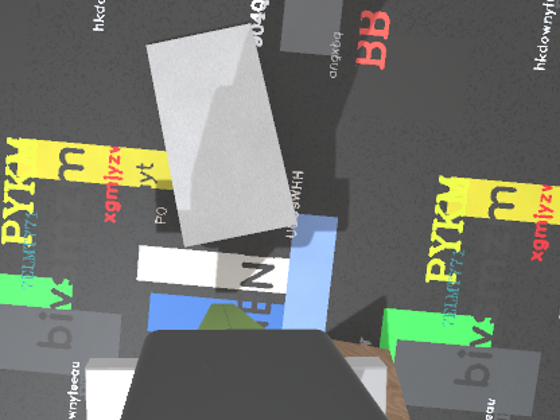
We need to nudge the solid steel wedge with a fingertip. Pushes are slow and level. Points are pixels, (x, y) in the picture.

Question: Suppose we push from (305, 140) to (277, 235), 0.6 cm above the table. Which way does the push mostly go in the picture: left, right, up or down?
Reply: down

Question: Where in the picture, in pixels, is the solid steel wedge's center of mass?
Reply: (223, 156)

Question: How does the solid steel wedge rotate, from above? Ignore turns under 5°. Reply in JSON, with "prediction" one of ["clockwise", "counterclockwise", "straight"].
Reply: {"prediction": "clockwise"}
